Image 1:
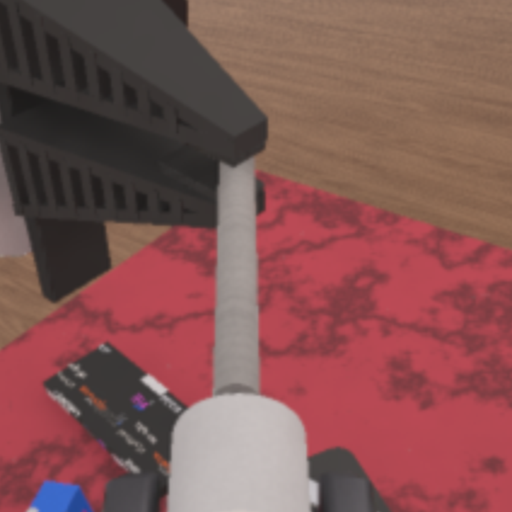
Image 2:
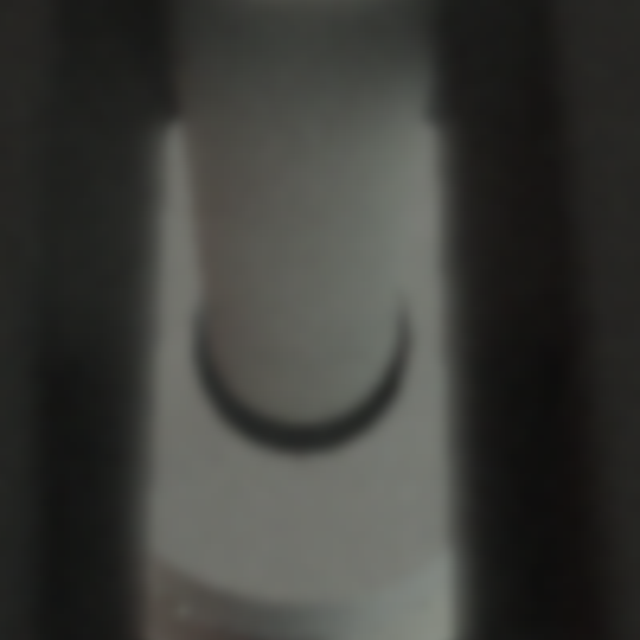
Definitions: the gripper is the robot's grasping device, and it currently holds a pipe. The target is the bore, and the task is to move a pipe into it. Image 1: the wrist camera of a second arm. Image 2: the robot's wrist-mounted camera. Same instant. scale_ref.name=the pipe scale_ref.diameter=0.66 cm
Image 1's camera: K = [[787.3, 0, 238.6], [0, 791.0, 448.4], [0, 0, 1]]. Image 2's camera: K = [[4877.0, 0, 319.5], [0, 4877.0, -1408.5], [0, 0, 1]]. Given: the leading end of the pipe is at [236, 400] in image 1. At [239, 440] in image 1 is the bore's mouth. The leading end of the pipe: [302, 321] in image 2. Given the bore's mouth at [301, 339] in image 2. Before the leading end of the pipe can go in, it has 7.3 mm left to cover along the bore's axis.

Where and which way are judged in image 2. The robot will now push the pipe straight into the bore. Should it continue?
Yes. It's lined up and straight, so slide it straight in.
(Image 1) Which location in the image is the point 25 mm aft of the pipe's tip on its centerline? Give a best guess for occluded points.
[236, 286]
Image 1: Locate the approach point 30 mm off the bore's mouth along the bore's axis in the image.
[239, 295]
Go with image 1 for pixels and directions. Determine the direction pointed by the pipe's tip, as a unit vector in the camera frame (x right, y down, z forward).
[0.00, 0.76, -0.65]
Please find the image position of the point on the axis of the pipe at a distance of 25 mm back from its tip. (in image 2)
[302, 204]
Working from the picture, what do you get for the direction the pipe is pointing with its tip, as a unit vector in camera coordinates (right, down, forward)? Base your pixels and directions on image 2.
[0.00, 0.46, 0.89]
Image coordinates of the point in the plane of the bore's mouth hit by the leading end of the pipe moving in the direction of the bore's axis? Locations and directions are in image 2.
[301, 350]
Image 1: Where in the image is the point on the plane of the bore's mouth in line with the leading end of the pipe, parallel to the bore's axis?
[236, 440]
